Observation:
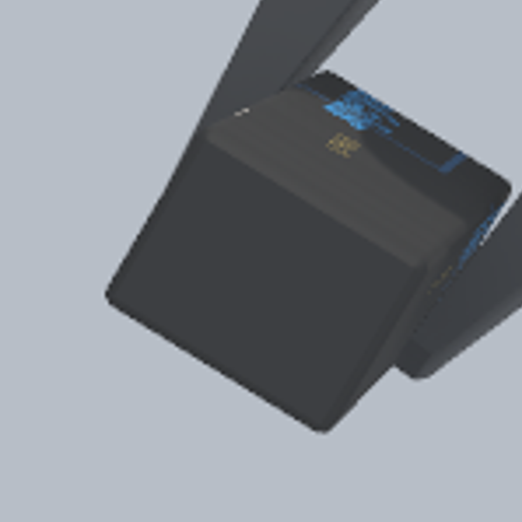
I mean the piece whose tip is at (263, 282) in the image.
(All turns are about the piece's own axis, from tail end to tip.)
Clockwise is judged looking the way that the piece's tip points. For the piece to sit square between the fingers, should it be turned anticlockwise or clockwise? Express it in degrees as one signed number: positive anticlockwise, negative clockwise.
5.1
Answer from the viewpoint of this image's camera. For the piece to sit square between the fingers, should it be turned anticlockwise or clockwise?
clockwise
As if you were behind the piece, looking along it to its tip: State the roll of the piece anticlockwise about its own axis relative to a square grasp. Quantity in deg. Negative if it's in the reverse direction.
-5.1
